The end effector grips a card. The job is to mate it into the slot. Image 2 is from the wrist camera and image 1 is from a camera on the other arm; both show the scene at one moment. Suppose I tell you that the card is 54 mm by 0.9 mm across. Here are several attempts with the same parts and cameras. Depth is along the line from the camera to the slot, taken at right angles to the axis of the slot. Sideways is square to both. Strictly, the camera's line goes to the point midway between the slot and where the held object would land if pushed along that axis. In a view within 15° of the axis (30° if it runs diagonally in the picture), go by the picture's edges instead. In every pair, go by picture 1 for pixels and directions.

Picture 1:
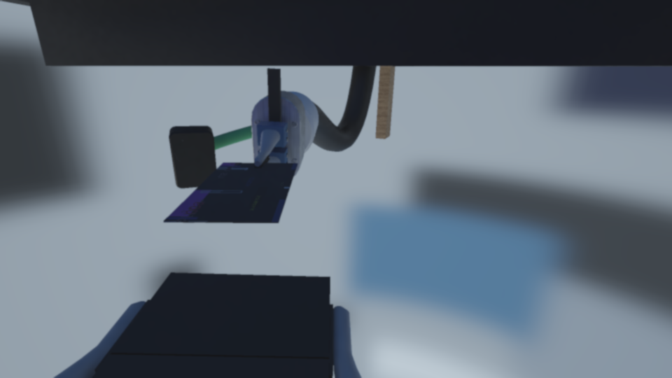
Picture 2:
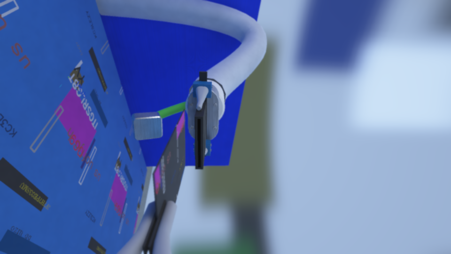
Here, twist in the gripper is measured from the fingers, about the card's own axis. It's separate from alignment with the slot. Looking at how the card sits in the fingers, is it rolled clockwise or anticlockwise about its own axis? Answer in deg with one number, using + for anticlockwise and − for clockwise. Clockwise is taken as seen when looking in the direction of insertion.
-3
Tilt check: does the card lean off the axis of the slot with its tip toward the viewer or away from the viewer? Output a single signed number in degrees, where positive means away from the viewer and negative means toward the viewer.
0
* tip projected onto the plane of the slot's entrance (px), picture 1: (194, 261)
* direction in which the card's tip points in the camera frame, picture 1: [0.01, 0.40, -0.92]

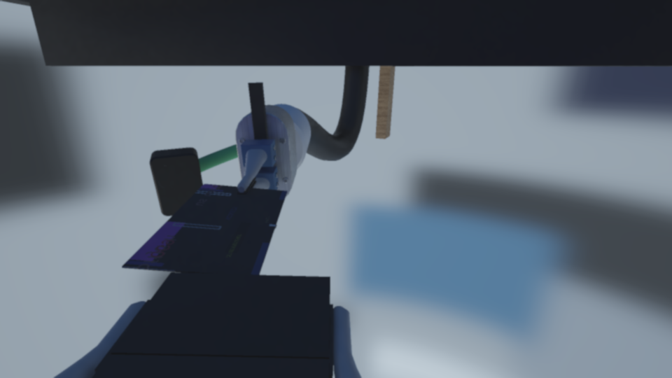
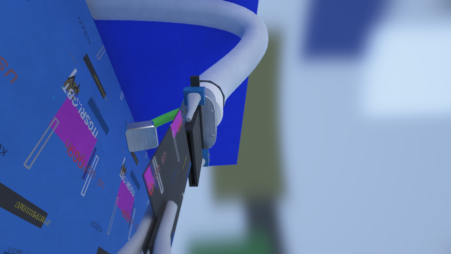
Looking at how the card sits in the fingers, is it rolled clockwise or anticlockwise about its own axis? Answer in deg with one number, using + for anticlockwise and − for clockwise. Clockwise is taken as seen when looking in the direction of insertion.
6
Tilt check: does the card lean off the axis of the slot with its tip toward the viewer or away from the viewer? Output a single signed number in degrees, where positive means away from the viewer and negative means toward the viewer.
0
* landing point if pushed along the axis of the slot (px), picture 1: (186, 278)
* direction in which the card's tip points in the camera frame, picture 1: [0.01, 0.40, -0.92]

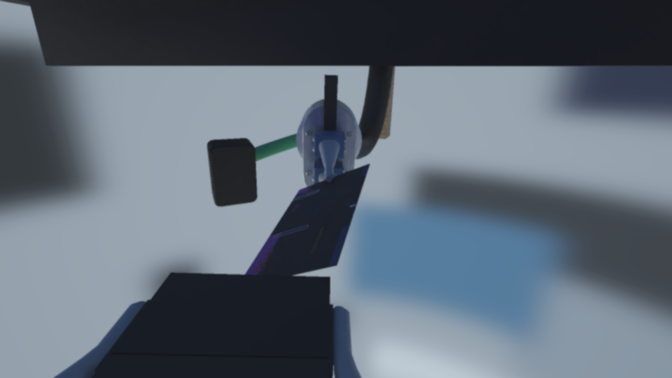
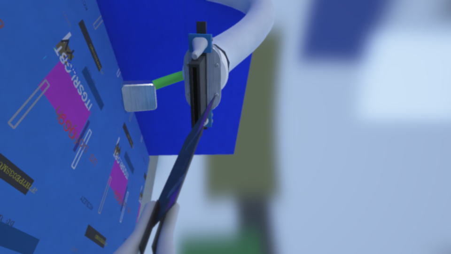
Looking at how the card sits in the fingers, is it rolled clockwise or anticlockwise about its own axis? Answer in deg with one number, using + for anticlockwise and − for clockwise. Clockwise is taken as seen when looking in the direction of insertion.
-29
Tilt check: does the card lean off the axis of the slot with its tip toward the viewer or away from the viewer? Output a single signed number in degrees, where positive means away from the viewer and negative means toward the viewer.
13
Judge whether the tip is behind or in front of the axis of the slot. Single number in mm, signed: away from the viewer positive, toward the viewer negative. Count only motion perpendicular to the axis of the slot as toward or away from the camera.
1
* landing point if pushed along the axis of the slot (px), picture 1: (279, 290)
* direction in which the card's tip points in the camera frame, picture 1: [-0.24, 0.52, -0.82]

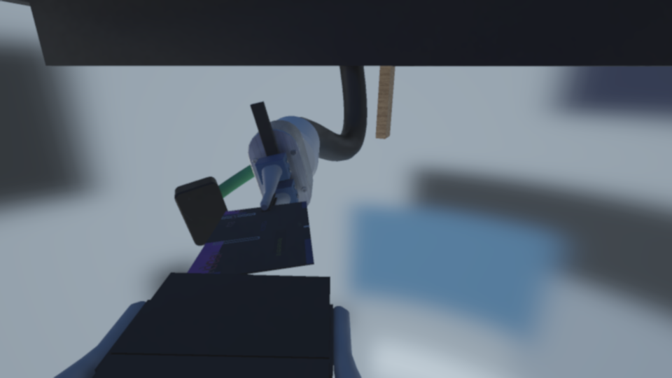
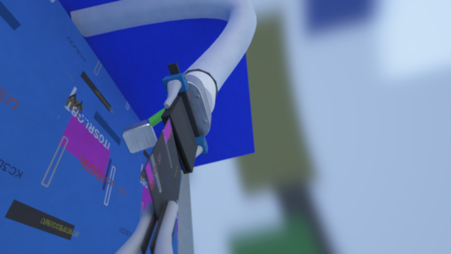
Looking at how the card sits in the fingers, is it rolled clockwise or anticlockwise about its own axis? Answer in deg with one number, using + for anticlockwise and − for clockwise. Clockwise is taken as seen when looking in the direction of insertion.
8
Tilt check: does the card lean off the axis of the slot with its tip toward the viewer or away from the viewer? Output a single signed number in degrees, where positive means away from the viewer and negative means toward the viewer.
-10
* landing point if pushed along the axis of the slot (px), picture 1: (245, 282)
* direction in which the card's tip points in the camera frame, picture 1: [0.13, 0.26, -0.96]

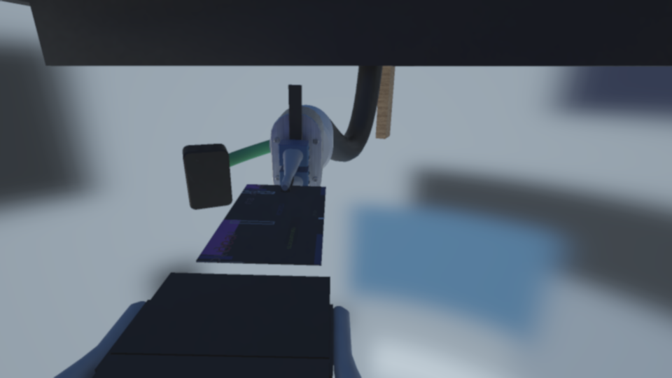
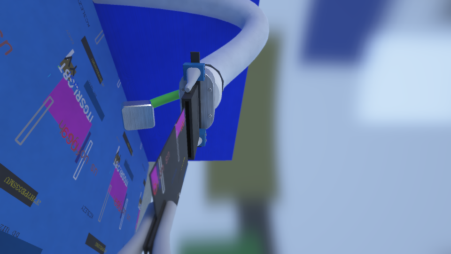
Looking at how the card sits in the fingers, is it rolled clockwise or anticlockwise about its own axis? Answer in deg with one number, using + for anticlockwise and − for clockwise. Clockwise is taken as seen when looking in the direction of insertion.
0
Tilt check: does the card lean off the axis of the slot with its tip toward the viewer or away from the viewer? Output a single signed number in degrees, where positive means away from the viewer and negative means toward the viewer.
0
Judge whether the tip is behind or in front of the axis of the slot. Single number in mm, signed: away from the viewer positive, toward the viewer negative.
0
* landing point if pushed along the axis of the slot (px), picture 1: (252, 282)
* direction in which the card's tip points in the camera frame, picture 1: [0.01, 0.40, -0.92]

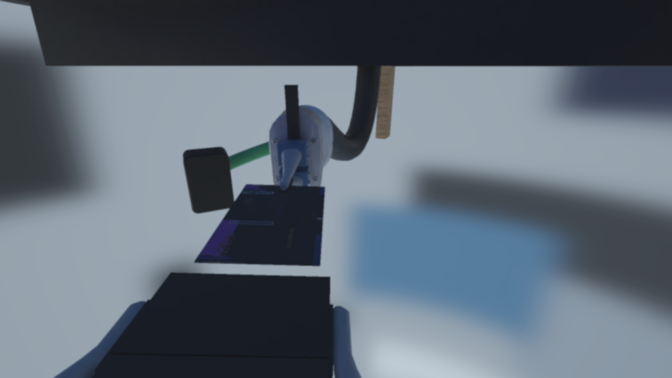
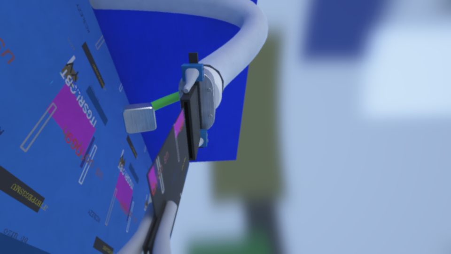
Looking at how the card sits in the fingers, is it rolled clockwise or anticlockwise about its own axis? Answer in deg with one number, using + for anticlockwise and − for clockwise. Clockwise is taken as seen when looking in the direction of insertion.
2
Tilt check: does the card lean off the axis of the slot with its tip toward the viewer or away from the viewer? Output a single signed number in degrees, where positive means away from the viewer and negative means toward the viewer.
0
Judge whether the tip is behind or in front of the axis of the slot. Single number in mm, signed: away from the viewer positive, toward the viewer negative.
0
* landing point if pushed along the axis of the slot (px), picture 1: (250, 282)
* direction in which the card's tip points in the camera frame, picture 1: [0.01, 0.40, -0.92]
